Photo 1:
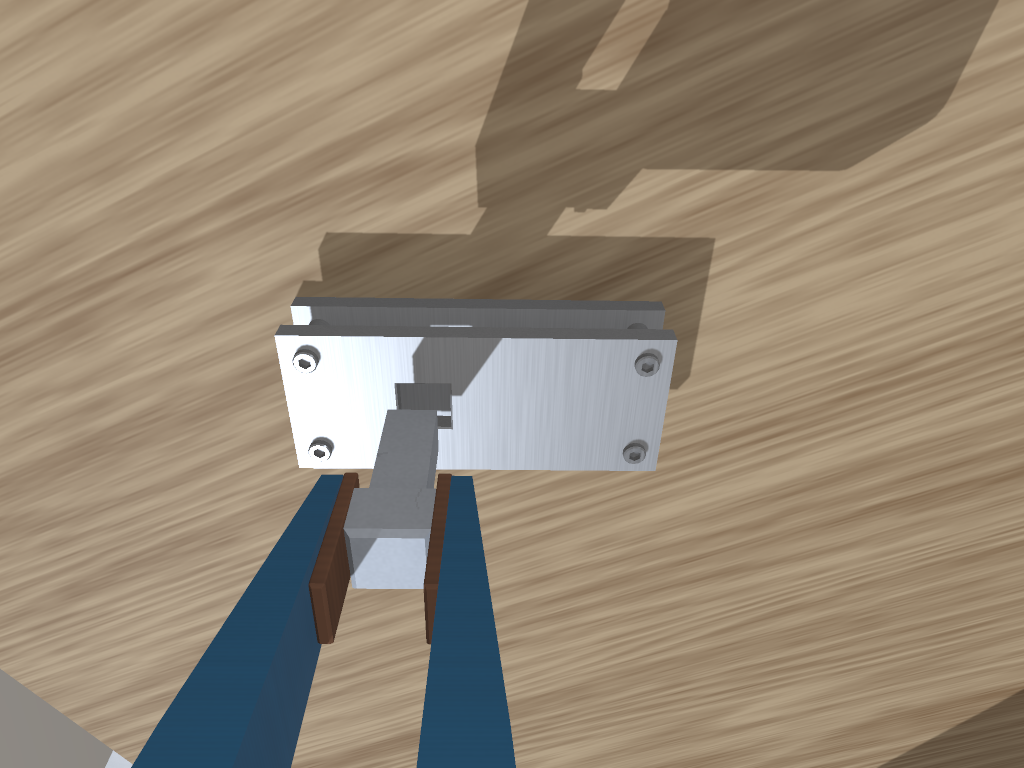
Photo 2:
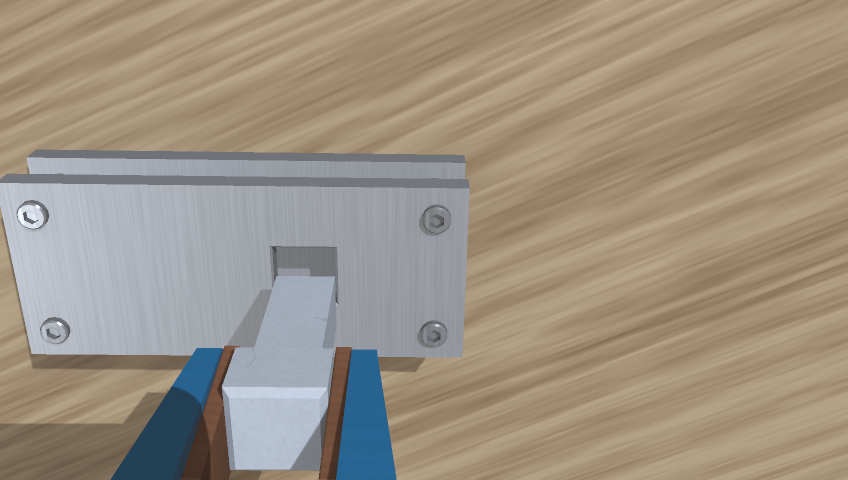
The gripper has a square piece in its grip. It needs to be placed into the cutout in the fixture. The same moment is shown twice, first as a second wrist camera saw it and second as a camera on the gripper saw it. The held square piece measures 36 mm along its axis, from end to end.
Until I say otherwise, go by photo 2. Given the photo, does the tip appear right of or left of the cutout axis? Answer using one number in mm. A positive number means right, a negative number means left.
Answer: +1.4
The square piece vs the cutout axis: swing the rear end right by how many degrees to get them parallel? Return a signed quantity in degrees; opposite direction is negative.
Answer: 0
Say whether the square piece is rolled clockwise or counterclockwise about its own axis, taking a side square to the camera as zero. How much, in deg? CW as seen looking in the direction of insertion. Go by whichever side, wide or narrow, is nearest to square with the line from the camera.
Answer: Counterclockwise, 13°
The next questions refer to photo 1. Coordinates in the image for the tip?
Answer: (413,429)
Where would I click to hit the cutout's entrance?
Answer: (424,406)
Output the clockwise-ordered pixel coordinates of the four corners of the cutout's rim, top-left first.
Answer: (396,384), (449,385), (451,427), (399,427)
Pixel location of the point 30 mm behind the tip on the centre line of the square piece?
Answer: (394,538)
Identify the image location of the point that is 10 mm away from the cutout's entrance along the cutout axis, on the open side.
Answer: (419,435)
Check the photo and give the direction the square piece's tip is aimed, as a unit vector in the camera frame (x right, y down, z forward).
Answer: [-0.01, -0.55, 0.84]
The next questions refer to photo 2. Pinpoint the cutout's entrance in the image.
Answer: (304,276)
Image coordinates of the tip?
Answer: (307,301)
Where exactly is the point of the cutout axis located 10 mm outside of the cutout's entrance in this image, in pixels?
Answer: (297,304)
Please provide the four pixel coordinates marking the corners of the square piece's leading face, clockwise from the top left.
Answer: (276,275), (335,276), (336,326), (279,326)
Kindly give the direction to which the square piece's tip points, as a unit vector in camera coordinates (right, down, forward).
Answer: [-0.01, -0.43, 0.91]
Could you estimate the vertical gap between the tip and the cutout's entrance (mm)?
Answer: 8.5 mm
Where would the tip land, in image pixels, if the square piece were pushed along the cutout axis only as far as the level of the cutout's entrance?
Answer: (312,278)
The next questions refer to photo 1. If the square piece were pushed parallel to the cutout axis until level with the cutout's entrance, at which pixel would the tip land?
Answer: (417,405)
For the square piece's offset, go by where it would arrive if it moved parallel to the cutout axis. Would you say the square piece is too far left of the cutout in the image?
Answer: Yes
